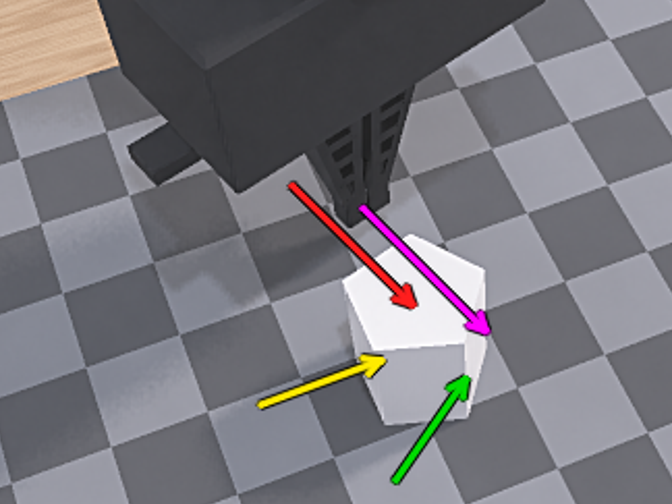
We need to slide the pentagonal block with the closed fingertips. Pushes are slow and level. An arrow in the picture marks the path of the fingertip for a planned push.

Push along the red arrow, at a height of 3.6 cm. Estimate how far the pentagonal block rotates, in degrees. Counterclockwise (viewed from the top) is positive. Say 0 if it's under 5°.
0
